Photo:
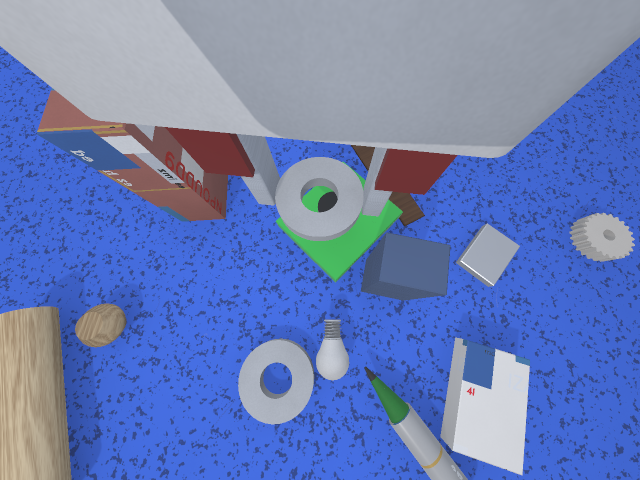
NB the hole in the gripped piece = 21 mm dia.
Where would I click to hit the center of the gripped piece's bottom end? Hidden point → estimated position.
(320, 201)

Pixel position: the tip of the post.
(333, 205)

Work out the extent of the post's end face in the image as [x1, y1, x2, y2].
[317, 191, 349, 220]

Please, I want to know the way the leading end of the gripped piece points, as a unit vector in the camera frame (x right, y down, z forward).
[0.00, 0.26, 0.97]

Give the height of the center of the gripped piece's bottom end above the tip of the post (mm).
9.8 mm

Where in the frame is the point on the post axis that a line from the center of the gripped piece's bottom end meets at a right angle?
(334, 198)

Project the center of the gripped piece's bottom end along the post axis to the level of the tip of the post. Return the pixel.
(320, 209)

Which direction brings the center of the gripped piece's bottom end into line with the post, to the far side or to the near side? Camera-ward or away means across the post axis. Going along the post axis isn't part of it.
Far side

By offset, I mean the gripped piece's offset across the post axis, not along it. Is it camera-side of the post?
Yes.

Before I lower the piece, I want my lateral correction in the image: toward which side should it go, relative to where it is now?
The right.

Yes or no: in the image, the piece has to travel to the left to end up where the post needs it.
No
